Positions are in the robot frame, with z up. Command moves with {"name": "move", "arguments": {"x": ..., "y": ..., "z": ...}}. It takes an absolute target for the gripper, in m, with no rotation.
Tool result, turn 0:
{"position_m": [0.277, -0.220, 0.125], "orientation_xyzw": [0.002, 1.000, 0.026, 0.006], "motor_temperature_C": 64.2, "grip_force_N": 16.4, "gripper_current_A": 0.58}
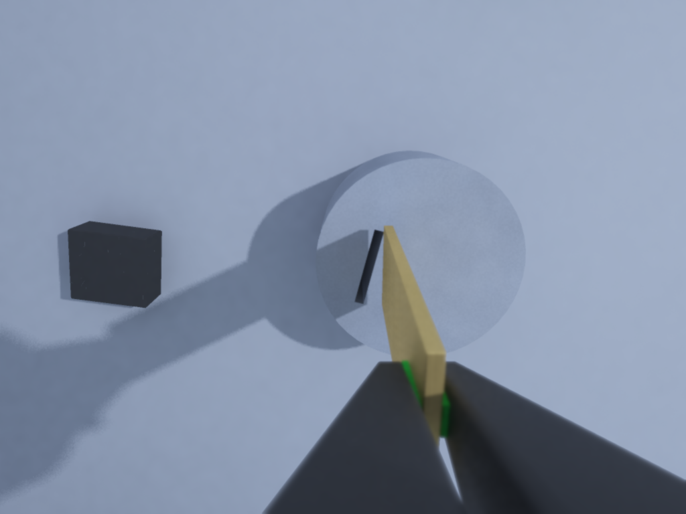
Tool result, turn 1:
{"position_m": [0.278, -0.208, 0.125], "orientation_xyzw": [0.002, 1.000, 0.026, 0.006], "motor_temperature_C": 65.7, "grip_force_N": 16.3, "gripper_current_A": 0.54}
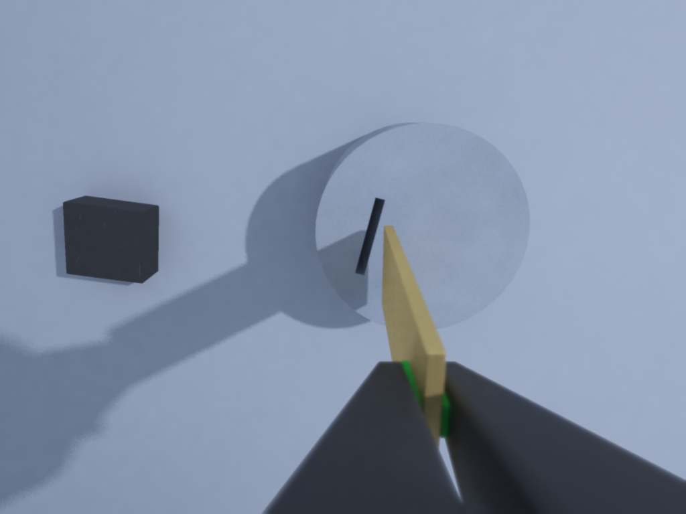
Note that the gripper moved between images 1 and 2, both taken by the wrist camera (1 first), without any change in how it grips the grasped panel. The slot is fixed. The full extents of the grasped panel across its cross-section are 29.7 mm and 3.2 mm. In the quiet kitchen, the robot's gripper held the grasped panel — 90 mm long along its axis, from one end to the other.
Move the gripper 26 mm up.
{"name": "move", "arguments": {"x": 0.278, "y": -0.208, "z": 0.151}}
